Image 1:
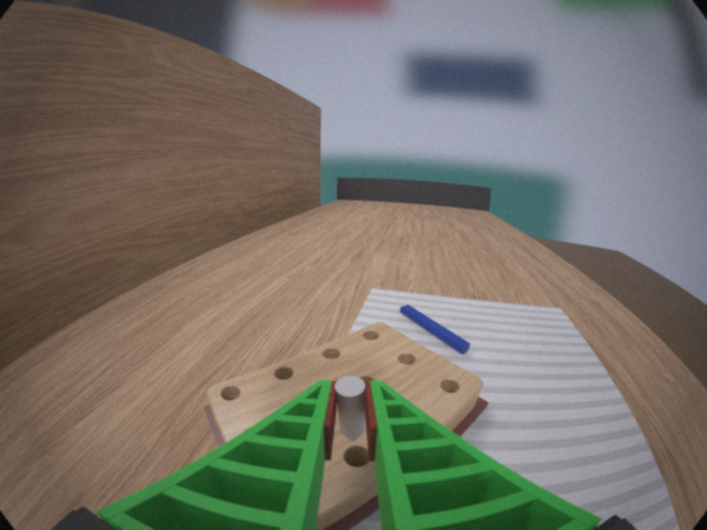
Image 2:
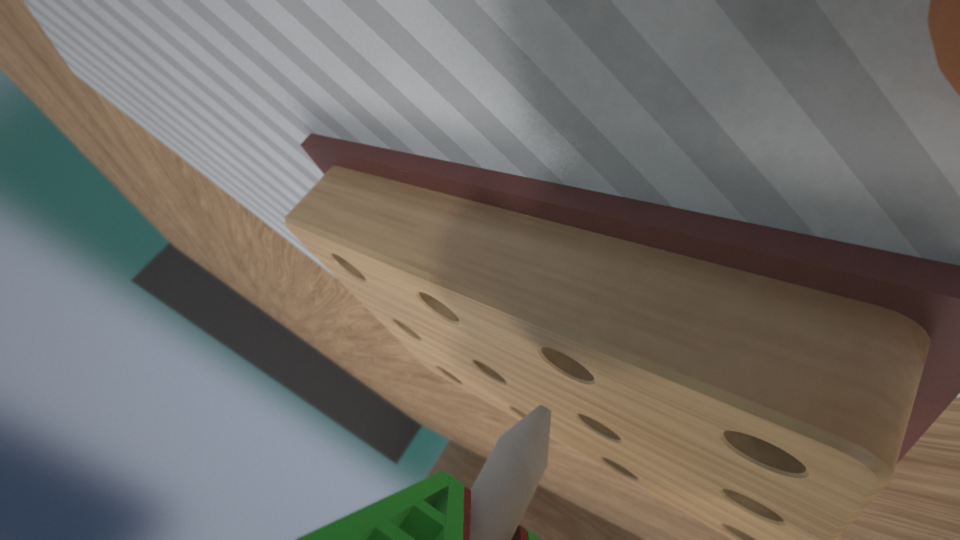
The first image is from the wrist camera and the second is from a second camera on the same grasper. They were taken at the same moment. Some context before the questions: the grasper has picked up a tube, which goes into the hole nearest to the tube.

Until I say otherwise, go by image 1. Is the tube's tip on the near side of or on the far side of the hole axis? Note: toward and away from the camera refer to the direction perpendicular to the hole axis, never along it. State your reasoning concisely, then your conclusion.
Image 1: leading end at (353,439), hole at (357,456)
Image 2: leading end at (545,408), hole at (565,365)
Let g be the gap along the axis, d the offset away from image 1's camera, and s the offset to the right in image 1
s ≈ -2.2 mm
In image 1 it looks 8.3 mm out along the axis: 0.49 g + 0.87 d + 0.01 s = 8.3
In image 2 it looks 10.0 mm out along the axis: 0.96 g + 0.27 d - 0.08 s = 10.0
Solving: g = 9.0 mm, d = 4.5 mm
Answer: Far side
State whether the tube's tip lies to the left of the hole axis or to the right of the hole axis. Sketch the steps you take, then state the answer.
Leading end at (353,439), hole at (357,456)
Gap along the axis ≈ 8.9 mm
Pushed straight in, it lands at (352,448)
Its miss has a component of 4.5 px left
Scale that way ≈ 2.07 px/mm
Offset = 4.5 / 2.07 = 2.2 mm
Answer: Left
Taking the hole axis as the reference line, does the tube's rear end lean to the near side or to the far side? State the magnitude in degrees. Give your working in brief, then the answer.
If it were straight, the tube would be seen about 33° from end-on
It's seen about 33° from end-on
Its rear end leans 33 - 33 = 0°
Answer: 0 degrees
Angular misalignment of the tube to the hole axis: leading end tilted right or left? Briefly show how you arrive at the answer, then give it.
Leading end at (353,439)
30 mm back along its center line: (350,399)
If it were straight, that would be at (354,399)
The difference has a component of 3.5 px left
At about 2.54 px/mm, that's 3.5 / 2.54 = 1.4 mm
Its rear end leans asin(1.4 / 30) = 3° that way, so its leading end points right
Answer: Right
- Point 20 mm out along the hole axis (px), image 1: (358,434)
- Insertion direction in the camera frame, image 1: [-0.02, 0.94, 0.34]
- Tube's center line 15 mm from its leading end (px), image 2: (511,473)
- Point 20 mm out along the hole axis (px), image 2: (516,450)
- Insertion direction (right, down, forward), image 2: [0.54, -0.77, 0.34]
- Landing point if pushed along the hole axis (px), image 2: (565,373)
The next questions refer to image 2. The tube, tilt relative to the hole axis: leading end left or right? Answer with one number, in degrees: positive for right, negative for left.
-3
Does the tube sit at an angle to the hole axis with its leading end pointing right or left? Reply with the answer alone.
Left
